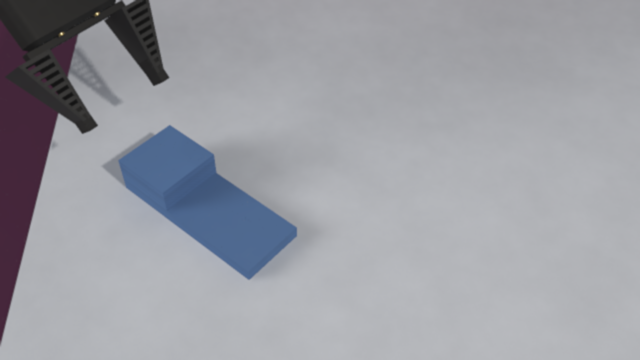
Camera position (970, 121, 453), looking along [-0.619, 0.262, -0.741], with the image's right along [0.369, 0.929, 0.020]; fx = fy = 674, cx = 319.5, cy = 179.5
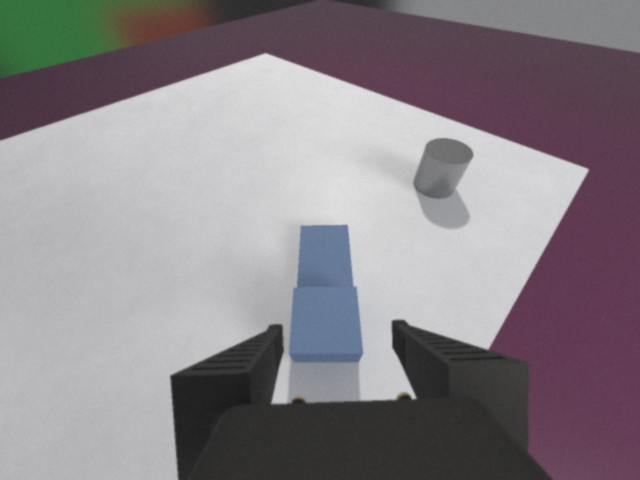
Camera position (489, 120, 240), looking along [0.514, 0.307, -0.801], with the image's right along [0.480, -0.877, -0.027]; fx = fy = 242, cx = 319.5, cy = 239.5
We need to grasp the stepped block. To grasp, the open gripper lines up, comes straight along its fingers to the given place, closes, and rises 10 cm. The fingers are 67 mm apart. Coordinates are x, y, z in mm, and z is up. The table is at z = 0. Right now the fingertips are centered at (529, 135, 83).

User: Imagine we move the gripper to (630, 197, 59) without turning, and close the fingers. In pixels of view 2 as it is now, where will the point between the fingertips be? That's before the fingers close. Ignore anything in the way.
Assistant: (325, 218)

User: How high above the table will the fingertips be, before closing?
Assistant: 59 mm

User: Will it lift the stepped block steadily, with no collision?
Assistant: No

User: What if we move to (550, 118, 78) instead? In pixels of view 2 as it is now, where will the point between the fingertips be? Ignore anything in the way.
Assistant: (373, 321)

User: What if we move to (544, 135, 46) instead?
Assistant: (344, 331)

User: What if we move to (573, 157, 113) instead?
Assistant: (337, 243)

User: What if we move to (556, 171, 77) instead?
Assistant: (310, 280)

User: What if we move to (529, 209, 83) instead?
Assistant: (244, 285)

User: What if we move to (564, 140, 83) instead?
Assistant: (353, 286)

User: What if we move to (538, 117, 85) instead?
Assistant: (370, 336)

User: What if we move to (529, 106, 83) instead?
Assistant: (381, 360)
